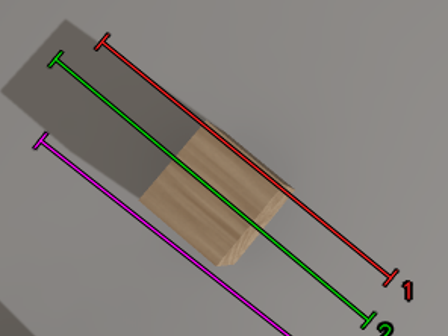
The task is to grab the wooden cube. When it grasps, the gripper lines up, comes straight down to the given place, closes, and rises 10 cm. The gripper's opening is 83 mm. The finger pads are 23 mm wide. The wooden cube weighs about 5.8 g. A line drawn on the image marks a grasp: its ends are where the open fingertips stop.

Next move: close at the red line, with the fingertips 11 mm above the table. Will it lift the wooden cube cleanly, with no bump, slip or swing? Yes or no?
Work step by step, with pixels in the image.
Open fingertips: (102, 41) and (390, 277)
Way in: clear.
The fingers overlap it by 10 mm from their tips.
Width at the pads: 21 mm
Once gripped, the pads press on it head-on.
Weight: about 5.8 g
Center of mass: (220, 194), 6 mm horizontally from the middle of where it's gripped
The pads can hold that.
Answer: Yes
